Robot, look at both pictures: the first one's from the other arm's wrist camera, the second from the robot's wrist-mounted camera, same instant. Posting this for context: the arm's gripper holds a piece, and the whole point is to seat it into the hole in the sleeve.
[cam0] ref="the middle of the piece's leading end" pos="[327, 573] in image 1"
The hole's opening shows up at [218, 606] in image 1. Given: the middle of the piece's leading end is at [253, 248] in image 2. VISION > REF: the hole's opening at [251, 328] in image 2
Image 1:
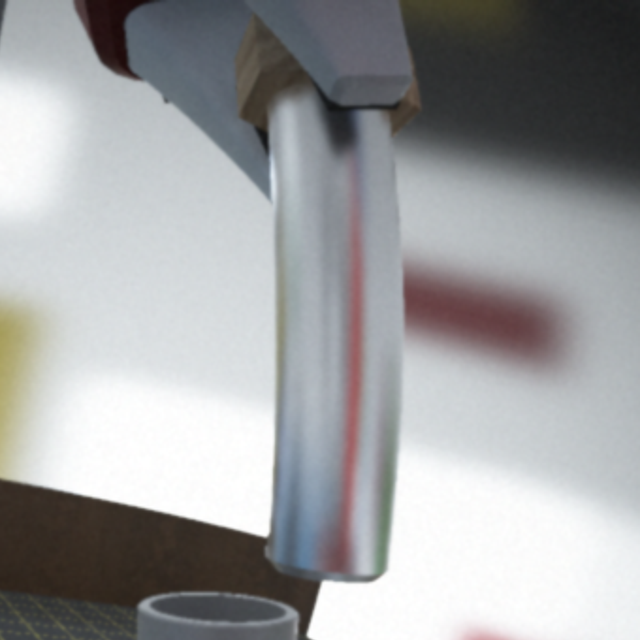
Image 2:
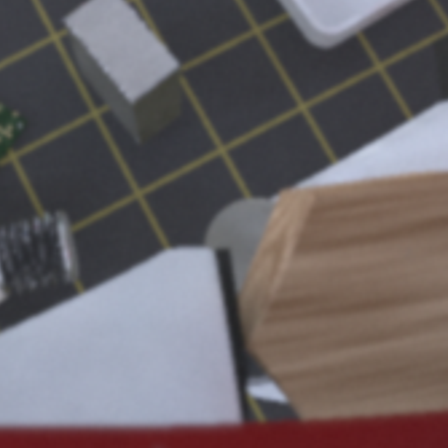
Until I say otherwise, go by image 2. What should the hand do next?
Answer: Tilt the piece's tail end 2° left, pivoting on its tip. Move the piece 19 mm toward the bottom of the picture. Then guide it straight in.
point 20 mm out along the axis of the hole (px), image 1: [222, 492]
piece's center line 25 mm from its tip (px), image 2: [273, 257]
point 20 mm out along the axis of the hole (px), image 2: [262, 345]
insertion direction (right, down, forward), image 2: [-0.05, 0.00, 1.00]
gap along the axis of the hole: 7 mm
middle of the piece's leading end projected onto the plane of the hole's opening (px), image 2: [250, 245]
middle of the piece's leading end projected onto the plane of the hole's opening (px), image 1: [324, 611]

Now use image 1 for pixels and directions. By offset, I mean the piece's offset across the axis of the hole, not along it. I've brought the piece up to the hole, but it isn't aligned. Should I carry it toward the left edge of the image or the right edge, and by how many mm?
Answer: The left edge, 19 mm

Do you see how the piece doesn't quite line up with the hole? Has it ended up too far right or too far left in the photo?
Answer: It's ended up too far right.
